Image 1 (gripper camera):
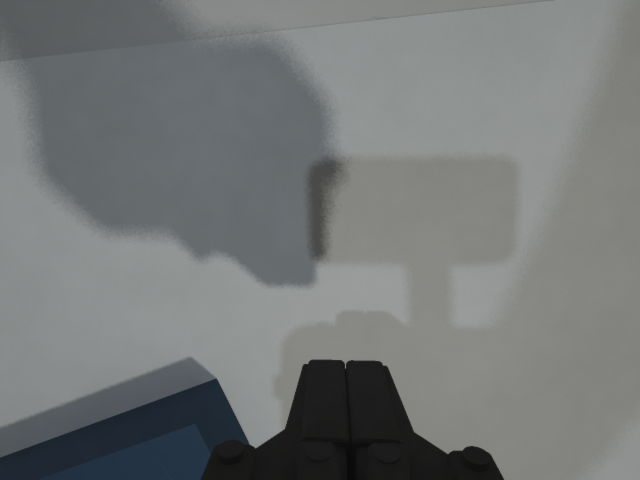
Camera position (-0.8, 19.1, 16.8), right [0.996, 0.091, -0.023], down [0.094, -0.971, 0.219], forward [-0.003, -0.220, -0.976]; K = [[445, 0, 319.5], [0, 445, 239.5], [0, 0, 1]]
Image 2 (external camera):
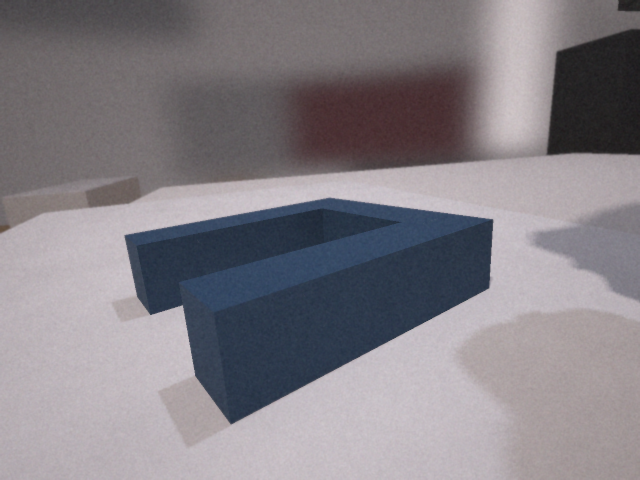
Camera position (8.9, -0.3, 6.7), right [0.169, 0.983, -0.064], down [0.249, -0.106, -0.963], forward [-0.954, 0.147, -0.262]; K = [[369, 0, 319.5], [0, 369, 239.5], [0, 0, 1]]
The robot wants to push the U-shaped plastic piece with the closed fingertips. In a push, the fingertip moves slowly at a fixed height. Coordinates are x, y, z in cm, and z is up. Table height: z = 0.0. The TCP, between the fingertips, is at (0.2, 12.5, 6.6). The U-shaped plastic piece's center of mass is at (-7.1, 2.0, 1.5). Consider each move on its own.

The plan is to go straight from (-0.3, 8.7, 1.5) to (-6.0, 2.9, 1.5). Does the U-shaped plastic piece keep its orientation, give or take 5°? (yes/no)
yes

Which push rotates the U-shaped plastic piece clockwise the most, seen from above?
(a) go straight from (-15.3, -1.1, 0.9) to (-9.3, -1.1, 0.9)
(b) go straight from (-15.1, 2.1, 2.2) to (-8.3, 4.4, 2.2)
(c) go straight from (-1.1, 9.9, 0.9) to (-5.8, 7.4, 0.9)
(b)

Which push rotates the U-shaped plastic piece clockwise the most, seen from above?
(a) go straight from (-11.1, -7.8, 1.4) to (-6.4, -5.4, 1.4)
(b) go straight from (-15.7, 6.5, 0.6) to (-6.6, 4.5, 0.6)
(b)
